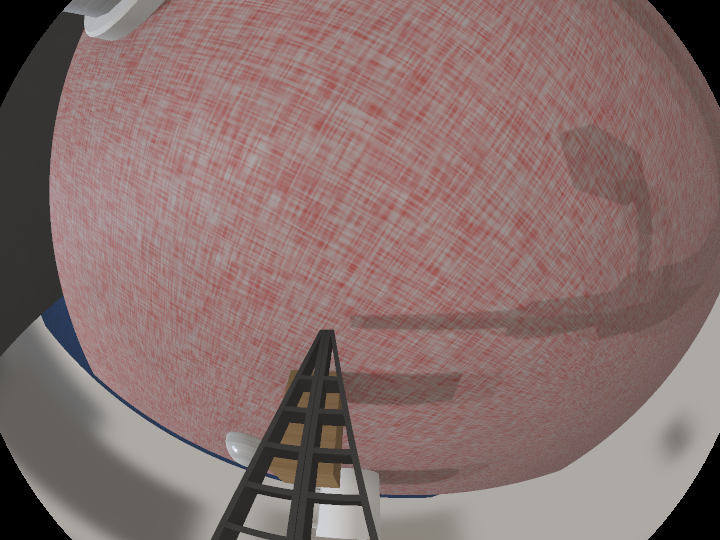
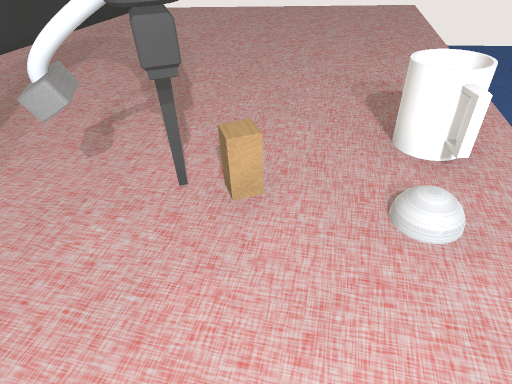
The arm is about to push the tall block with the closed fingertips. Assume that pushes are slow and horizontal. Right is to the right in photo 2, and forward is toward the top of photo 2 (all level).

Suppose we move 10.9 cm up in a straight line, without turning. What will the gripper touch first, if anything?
Nothing
